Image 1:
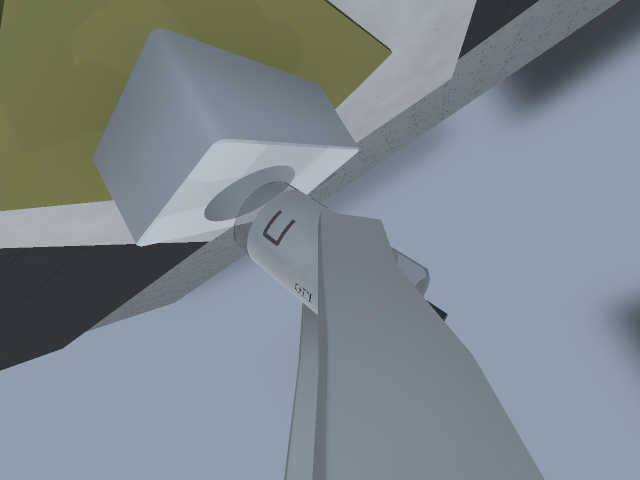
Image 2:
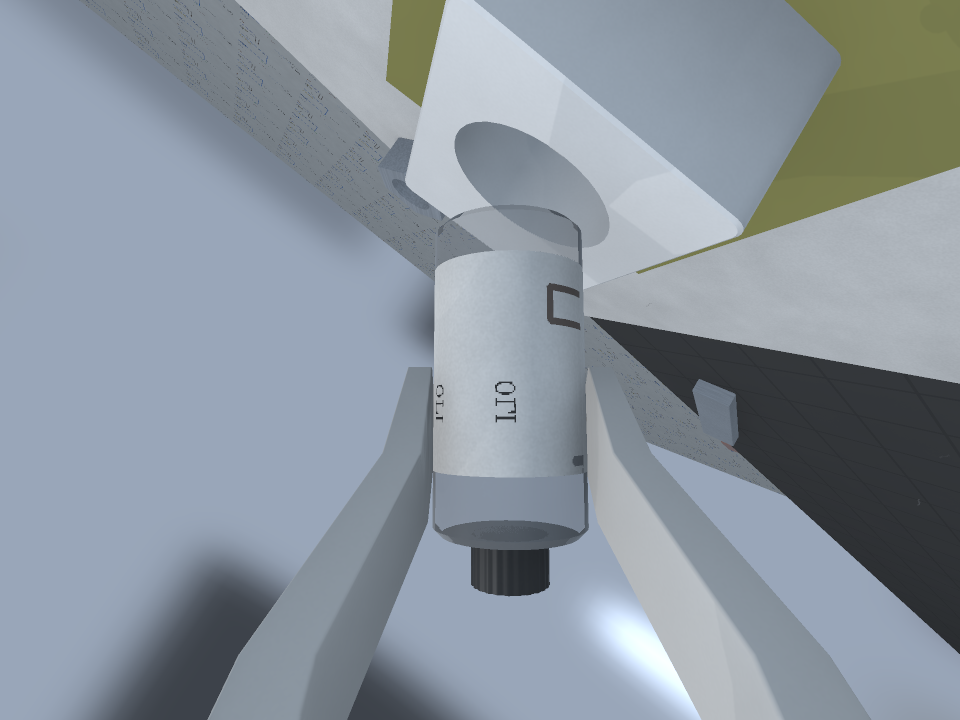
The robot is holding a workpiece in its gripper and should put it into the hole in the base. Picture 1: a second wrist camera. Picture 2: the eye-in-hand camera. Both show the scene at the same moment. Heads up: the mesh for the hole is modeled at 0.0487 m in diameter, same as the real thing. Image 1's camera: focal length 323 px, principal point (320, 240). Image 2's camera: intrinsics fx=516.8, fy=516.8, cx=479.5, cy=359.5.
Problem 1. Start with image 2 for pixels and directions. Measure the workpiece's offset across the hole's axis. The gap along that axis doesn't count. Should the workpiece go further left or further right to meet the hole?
left
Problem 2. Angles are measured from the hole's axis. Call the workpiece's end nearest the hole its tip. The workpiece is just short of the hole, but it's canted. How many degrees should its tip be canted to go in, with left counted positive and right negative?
-32°
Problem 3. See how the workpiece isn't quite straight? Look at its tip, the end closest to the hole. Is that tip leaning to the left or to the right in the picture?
Left
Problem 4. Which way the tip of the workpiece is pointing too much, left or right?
It points too much to the left.
